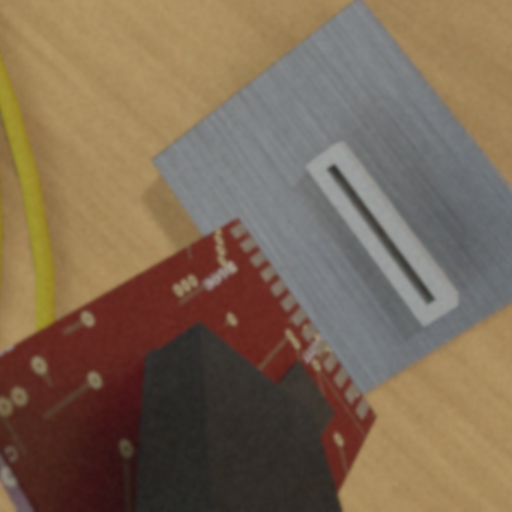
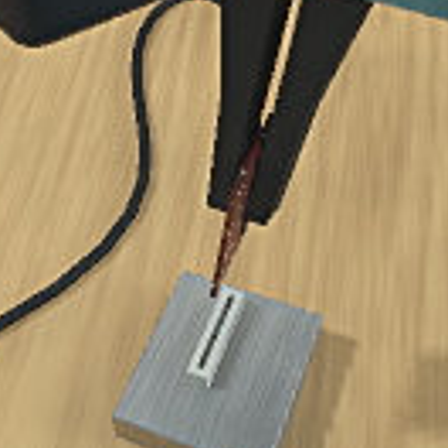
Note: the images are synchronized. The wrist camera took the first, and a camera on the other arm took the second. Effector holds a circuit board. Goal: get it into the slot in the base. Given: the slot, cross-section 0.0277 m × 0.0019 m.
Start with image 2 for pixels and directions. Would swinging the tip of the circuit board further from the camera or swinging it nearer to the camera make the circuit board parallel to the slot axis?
Nearer

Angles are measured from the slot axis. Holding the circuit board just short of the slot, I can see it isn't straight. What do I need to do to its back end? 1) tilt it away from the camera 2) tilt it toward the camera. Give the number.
1

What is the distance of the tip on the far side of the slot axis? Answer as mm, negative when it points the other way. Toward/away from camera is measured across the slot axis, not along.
-3

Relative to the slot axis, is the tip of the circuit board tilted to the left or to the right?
Left

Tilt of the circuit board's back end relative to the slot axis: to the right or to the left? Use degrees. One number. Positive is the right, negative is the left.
8
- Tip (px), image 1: (301, 316)
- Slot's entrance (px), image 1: (379, 233)
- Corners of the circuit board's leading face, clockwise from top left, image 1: (229, 223), (238, 216), (378, 415), (366, 421)
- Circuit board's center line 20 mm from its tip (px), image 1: (236, 385)
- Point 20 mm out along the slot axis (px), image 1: (366, 254)
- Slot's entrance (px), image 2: (216, 330)
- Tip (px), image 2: (230, 258)
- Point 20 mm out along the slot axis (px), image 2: (214, 297)
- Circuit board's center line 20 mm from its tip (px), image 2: (238, 219)
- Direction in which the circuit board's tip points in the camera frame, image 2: [-0.08, 0.62, 0.78]
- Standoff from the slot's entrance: 44 mm
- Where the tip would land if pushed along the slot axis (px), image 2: (233, 337)
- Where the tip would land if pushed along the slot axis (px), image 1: (350, 250)

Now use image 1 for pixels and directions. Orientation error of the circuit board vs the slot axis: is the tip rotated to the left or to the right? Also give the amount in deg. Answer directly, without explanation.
Right, 7°

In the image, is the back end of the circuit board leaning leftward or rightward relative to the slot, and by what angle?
Leftward, 7°

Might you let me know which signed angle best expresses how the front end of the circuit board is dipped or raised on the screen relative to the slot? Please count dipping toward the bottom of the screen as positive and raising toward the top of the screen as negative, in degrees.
-5°

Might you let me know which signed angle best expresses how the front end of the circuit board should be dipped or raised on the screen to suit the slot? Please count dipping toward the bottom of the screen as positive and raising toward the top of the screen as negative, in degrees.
+5°
